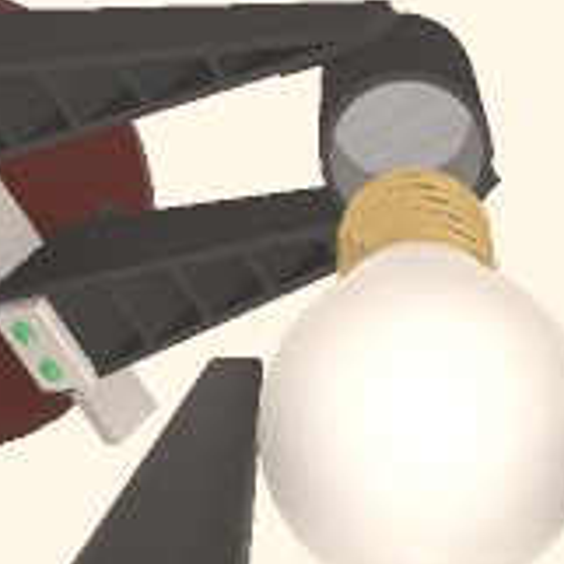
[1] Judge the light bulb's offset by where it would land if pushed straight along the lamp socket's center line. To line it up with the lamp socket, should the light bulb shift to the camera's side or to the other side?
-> the camera's side

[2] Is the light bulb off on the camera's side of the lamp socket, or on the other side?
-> the other side

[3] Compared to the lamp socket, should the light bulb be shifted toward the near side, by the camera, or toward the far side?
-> Toward the near side, 2.1 mm.

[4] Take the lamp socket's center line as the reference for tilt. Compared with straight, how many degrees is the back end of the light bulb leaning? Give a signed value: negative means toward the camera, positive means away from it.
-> +7°

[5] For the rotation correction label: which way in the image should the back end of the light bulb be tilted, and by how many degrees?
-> Right, 2°
